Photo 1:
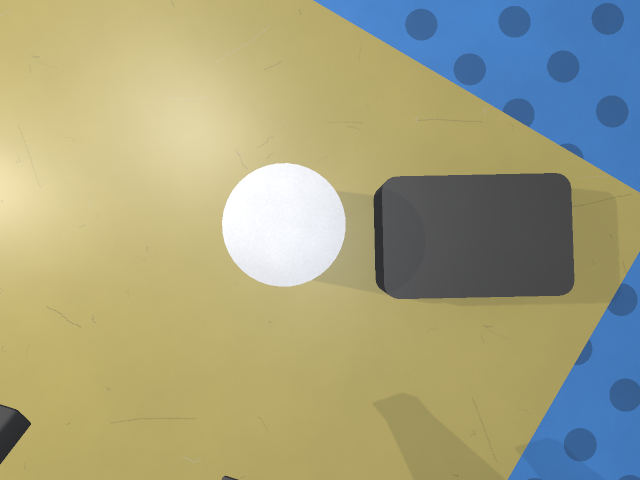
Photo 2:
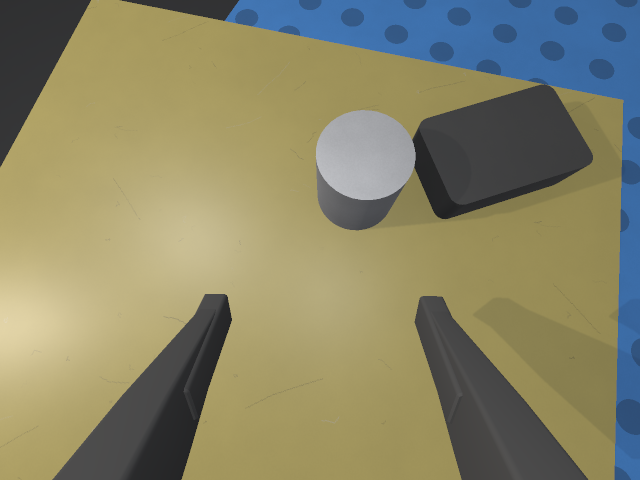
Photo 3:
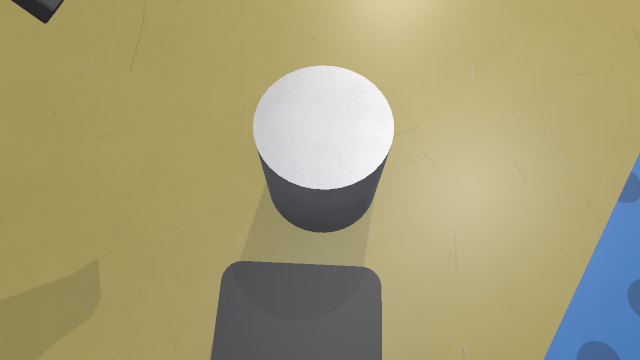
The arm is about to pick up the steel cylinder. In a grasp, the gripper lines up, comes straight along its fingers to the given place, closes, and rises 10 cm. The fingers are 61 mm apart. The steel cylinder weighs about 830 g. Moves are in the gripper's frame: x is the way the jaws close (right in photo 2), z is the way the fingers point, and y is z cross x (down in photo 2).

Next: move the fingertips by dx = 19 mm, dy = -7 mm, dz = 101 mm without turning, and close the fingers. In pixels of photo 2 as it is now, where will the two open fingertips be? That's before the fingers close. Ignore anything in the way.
[304, 179] and [408, 180]

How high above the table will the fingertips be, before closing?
25 mm

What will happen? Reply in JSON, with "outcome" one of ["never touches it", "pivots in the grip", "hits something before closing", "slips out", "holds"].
{"outcome": "holds"}

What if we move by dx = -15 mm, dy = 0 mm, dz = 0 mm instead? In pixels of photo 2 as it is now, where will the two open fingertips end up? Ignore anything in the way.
[184, 306] and [370, 309]

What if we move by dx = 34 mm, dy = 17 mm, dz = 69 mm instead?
[331, 242] and [444, 243]

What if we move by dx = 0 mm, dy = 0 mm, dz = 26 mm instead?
[246, 262] and [400, 263]

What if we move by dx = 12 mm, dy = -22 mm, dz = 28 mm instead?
[272, 211] and [438, 212]

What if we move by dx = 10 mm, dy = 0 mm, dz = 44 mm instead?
[277, 239] and [414, 241]

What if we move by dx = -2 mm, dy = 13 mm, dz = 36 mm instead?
[251, 273] and [388, 275]

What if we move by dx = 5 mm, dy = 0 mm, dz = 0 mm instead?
[246, 307] and [432, 309]

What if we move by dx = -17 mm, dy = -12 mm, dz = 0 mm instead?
[170, 278] and [367, 280]
